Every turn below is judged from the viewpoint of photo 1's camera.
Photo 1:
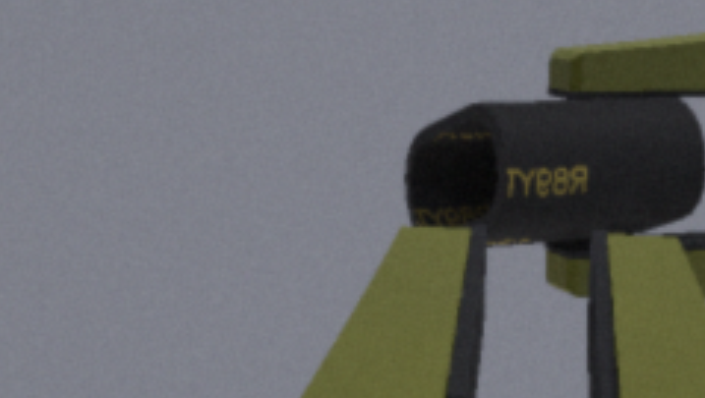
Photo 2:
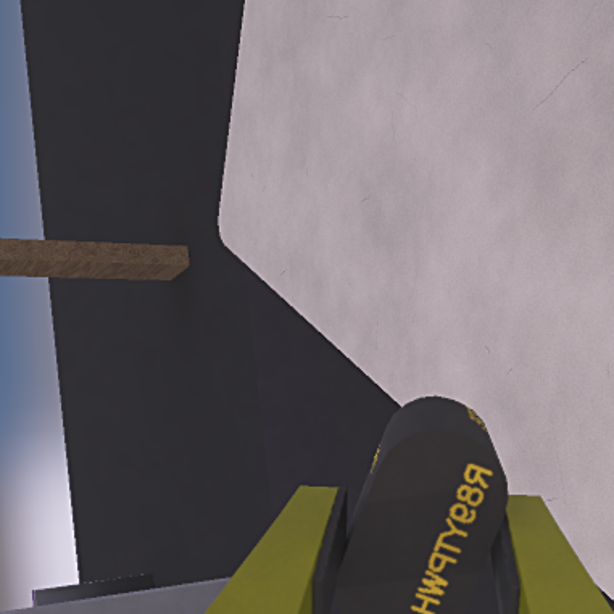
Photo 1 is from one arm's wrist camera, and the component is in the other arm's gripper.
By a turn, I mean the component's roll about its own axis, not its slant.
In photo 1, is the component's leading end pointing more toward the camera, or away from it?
Toward

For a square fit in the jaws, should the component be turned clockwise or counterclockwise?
Clockwise
